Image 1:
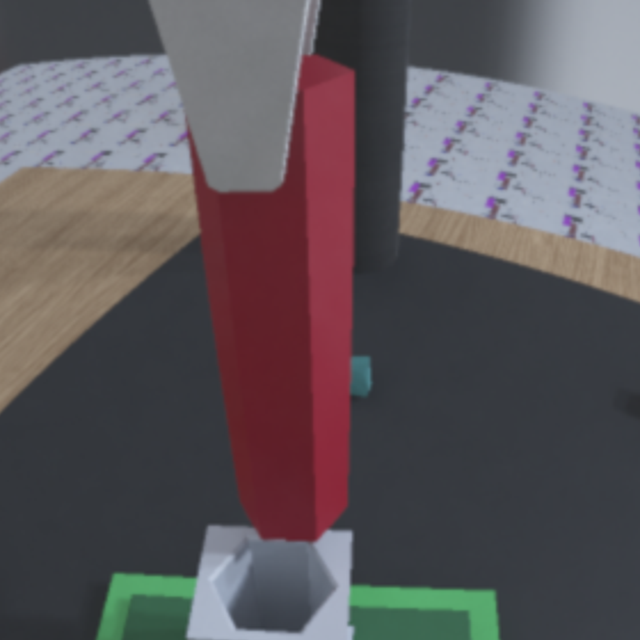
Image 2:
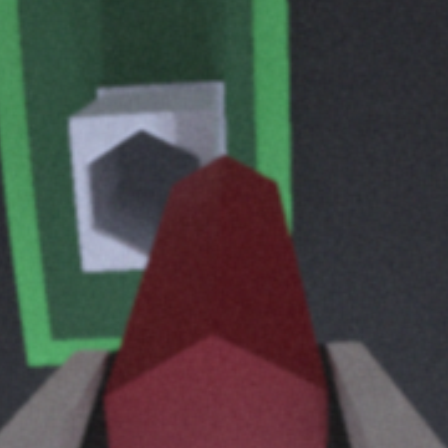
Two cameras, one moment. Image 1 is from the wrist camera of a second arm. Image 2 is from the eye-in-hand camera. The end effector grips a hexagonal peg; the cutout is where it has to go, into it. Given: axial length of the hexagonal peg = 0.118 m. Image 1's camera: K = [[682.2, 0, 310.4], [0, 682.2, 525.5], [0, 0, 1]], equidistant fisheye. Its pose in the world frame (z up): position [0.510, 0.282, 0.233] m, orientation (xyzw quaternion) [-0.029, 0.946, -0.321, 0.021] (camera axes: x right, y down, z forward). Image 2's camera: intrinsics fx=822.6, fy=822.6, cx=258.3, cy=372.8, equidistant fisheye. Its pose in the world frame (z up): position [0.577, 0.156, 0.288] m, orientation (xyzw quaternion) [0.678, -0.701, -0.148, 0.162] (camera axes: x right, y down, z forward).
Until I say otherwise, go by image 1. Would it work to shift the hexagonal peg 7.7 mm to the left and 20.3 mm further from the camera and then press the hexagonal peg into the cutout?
No. That move goes the wrong way. Move the hexagonal peg 7.7 mm to the left and 20.3 mm nearer to the camera. Then guide it straight in.
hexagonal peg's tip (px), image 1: [293, 503]
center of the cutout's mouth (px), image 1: [272, 582]
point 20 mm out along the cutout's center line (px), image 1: [267, 539]
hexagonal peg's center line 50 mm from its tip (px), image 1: [283, 365]
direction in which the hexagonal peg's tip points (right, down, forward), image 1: [0.02, 0.61, 0.79]
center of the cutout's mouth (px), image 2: [145, 192]
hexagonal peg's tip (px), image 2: [225, 212]
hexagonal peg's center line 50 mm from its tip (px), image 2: [223, 273]
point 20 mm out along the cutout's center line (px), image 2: [136, 210]
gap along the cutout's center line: 8.6 mm
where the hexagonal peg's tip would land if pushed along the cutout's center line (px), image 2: [226, 204]
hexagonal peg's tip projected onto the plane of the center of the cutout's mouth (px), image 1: [294, 522]

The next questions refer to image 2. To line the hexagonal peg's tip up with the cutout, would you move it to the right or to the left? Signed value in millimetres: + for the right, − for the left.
-21.4

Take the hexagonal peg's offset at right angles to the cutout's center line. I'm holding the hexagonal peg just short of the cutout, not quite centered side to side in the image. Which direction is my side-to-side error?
Rightward.
